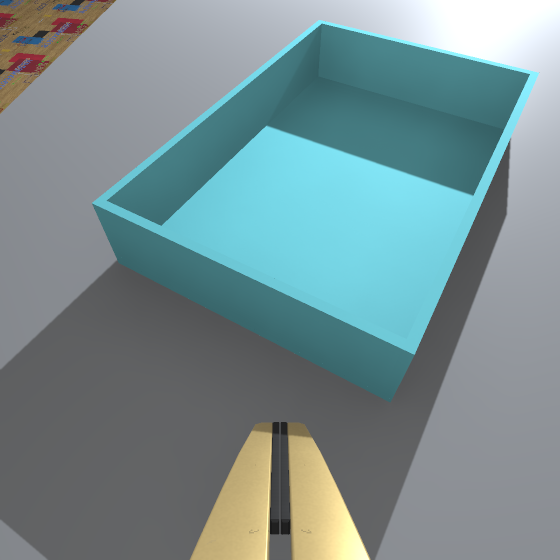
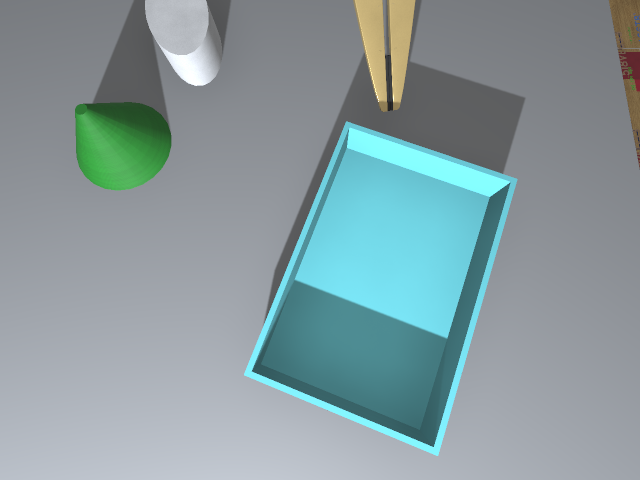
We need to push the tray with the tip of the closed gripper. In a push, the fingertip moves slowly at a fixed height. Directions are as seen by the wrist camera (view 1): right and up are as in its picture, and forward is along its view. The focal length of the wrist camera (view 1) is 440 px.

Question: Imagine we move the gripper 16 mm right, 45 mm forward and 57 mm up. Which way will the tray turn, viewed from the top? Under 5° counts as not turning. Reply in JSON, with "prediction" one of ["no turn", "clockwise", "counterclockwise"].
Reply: {"prediction": "no turn"}
